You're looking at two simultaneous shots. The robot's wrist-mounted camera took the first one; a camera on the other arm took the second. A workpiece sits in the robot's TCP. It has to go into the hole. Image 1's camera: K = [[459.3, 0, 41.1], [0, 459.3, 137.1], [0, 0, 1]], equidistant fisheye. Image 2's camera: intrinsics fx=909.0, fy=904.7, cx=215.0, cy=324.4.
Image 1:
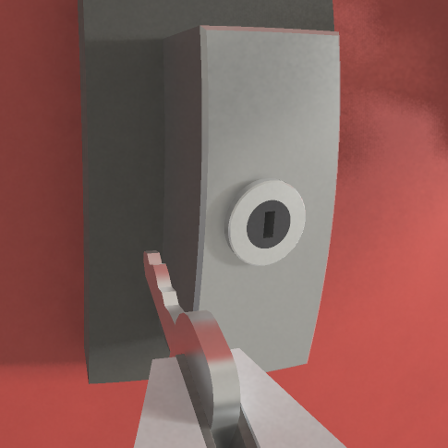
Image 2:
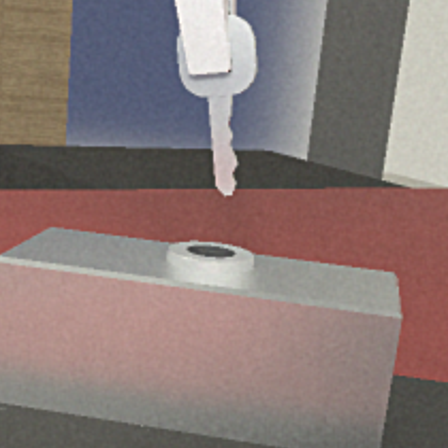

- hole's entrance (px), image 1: (269, 224)
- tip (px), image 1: (149, 254)
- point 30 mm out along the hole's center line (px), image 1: (334, 269)
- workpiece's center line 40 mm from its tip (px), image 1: (201, 397)
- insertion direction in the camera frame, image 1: [0.02, -0.12, 0.99]
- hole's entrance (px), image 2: (211, 251)
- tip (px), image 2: (228, 195)
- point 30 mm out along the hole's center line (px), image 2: (223, 132)
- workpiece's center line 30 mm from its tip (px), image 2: (219, 87)
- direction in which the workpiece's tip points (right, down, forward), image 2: [0.09, 0.96, 0.28]
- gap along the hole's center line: 9.4 mm
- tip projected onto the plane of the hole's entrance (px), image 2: (225, 227)
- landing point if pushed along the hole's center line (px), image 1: (141, 240)
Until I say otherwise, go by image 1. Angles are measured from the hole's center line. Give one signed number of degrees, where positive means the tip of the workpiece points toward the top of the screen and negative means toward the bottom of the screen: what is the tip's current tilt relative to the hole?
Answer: 11
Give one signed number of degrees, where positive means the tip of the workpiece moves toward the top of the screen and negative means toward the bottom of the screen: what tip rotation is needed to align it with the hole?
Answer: -11
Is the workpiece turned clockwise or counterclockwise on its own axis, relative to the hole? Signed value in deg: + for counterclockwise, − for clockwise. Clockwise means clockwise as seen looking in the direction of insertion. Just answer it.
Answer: 0
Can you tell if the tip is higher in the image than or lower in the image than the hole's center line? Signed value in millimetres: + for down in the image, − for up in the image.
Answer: 2.4
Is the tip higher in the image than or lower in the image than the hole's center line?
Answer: lower
